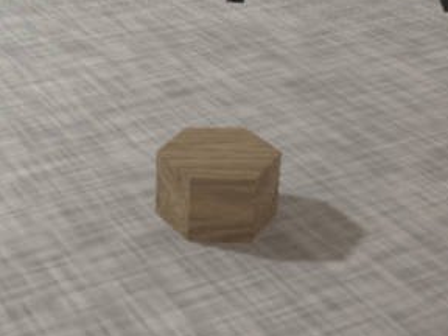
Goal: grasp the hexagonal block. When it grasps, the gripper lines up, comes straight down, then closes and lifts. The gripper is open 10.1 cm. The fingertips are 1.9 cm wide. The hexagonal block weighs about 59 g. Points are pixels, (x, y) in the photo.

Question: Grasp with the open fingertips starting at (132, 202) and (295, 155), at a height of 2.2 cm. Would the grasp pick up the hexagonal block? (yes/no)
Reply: yes
